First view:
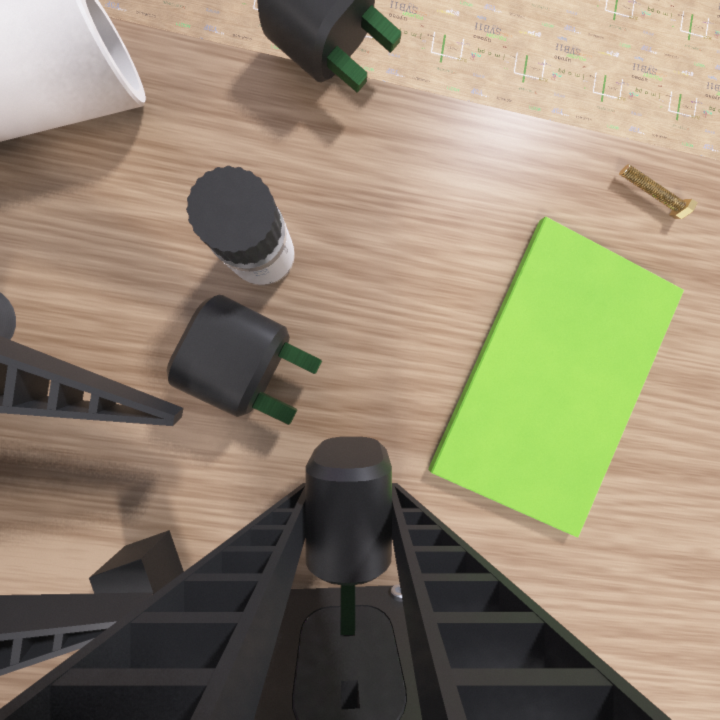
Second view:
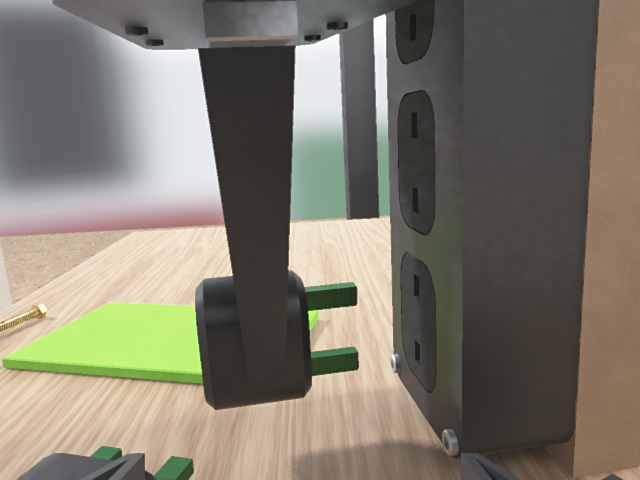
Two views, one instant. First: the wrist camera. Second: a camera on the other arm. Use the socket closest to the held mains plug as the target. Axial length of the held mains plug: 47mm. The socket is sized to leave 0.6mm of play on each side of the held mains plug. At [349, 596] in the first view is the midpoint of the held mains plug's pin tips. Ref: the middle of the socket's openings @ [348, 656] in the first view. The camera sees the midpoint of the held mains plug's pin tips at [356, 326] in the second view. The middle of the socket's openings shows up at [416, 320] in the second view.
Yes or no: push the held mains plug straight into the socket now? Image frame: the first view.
No. Turn the held mains plug 5° counterclockwise, as seen from its tail end. Then slide it straight in.
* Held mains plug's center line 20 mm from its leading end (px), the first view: [349, 534]
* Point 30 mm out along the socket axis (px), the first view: [350, 563]
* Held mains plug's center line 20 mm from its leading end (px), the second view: [293, 334]
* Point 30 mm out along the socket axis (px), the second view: [323, 330]
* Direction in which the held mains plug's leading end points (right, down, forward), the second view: [0.98, -0.09, 0.16]
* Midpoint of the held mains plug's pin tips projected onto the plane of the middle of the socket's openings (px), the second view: [416, 319]
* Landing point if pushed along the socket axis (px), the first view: [348, 657]
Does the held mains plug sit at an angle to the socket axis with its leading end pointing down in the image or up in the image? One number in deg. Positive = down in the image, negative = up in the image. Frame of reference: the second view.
-1
